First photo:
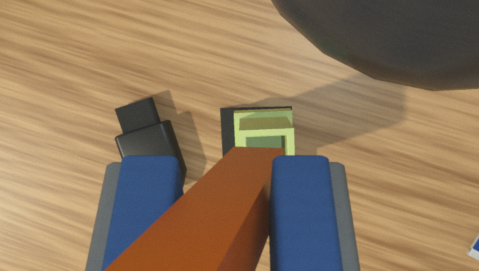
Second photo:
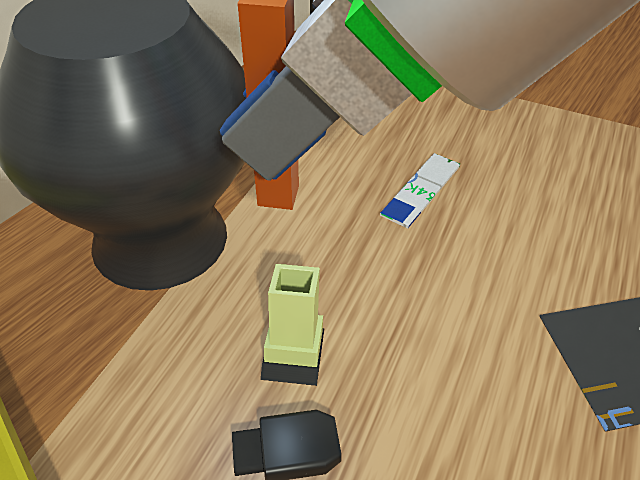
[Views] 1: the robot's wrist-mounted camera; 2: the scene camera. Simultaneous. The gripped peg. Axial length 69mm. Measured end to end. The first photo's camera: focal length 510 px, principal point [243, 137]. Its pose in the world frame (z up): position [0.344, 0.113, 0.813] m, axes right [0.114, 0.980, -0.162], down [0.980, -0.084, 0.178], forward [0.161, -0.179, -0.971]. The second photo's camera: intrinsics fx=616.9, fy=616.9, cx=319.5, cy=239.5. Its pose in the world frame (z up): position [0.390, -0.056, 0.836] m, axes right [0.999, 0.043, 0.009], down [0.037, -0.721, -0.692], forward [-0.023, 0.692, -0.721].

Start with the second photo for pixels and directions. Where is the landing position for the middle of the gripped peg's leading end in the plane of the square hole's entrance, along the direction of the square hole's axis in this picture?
[279, 285]
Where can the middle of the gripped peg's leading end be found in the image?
[278, 195]
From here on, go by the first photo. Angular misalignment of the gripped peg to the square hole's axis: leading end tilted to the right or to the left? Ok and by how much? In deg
Right, 10.7°
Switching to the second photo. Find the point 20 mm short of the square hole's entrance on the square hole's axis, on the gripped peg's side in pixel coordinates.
[294, 236]
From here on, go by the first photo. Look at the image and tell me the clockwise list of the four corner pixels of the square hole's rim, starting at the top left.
[246, 137], [287, 135], [288, 175], [248, 176]
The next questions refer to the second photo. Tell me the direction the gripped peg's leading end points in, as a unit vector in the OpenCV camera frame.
[0.00, 0.67, 0.74]
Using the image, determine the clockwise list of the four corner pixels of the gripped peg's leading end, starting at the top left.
[265, 182], [299, 185], [292, 210], [257, 205]
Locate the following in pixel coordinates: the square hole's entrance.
[294, 280]
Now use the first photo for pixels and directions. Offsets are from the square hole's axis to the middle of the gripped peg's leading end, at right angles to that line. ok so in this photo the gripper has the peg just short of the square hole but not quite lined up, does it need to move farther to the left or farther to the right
farther to the right
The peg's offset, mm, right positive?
-3.9 mm
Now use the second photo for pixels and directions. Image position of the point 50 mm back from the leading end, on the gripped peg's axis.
[270, 61]
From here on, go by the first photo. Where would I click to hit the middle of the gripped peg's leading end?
[258, 171]
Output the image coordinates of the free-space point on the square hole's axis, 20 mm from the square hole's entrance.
[270, 171]
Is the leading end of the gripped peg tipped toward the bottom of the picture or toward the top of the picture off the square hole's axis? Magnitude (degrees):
Up, 0.4°
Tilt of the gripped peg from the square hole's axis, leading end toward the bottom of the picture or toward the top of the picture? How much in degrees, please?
Up, 0.4°
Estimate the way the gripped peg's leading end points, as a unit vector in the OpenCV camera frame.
[0.19, -0.18, 0.97]
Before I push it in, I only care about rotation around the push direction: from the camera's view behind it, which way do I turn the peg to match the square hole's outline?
Counterclockwise
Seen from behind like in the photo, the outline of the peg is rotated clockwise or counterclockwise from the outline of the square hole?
clockwise
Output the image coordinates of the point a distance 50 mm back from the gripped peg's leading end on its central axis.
[201, 259]
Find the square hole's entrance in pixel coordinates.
[267, 156]
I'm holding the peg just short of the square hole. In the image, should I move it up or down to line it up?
down
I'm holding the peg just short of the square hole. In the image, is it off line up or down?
up
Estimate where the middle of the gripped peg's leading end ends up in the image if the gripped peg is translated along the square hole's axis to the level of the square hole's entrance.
[254, 141]
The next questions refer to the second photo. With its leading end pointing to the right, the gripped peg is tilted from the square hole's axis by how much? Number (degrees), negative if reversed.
+1.8
